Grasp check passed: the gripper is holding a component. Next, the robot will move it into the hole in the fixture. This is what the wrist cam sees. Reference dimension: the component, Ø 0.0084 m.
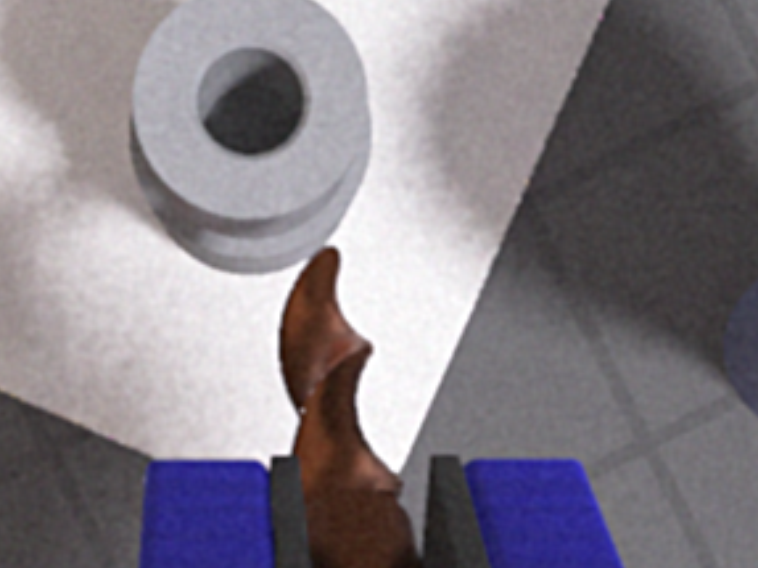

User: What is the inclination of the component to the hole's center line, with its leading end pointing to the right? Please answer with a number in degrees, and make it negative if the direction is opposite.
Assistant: -1
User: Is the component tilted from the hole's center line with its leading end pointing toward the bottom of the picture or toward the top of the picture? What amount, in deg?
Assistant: Up, 29°
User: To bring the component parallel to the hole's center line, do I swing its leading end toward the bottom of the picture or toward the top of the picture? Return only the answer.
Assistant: Down
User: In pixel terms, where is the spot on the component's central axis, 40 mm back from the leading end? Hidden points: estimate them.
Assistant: (351, 528)
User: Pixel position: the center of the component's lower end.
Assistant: (316, 283)
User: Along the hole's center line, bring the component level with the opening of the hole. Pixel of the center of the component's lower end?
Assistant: (314, 286)
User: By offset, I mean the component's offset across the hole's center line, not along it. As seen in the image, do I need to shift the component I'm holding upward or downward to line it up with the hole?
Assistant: upward
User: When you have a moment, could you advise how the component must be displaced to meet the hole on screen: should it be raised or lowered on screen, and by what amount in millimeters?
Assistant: Raised, 18 mm
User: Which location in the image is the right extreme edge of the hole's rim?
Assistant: (304, 99)
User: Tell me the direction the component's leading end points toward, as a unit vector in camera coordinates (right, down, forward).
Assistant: [0.00, -0.52, 0.86]
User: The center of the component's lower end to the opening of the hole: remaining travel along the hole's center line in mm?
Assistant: Can't tell exactly when looking along the axis: roughly 0 to 12 mm. A look from the side would settle it.
